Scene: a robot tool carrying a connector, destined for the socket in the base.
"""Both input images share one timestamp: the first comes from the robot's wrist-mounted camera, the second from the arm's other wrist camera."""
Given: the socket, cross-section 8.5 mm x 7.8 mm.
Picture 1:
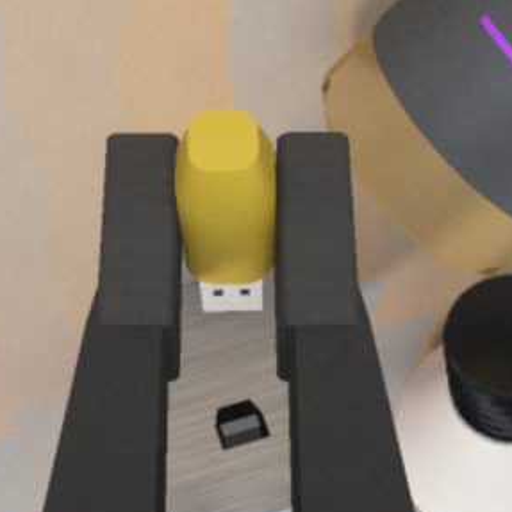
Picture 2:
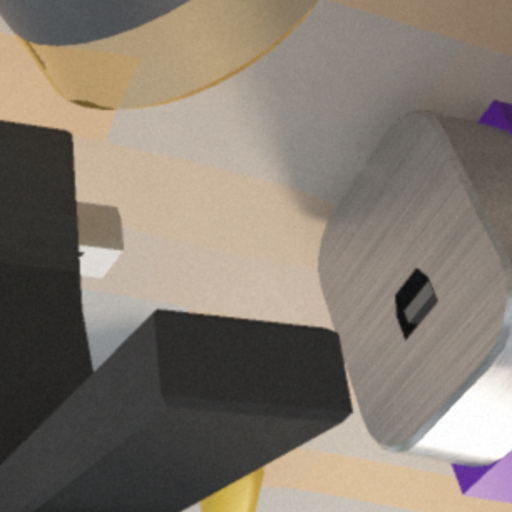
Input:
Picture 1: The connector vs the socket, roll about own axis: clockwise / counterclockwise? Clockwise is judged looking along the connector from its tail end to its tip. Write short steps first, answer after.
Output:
Across its tip, its midline runs from (203, 288) to (262, 286)
Matched to the socket, that would run from (204, 295) to (260, 279)
So it's rolled about 17° clockwise
Final answer: clockwise

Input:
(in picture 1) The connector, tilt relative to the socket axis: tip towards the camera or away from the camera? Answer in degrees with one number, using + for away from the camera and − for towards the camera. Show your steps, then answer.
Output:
If it were straight, the connector would be seen about 31° from end-on
It's seen about 27° from end-on
Its tail end leans 31 - 27 = 4° towards the camera, so its tip points away from the camera
Final answer: 4
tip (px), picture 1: (232, 287)
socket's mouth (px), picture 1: (240, 423)
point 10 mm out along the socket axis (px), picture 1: (238, 397)
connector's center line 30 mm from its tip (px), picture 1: (224, 165)
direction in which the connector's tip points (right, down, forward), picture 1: [0.03, 0.49, 0.87]
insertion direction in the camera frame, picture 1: [0.03, 0.55, 0.83]
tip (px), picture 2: (112, 240)
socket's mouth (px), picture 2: (413, 301)
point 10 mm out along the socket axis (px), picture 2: (348, 288)
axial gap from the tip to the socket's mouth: 44.4 mm
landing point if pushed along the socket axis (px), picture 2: (413, 300)
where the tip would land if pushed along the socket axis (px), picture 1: (239, 422)

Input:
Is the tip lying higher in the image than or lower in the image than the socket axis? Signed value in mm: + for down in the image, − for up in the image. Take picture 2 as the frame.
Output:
-0.1
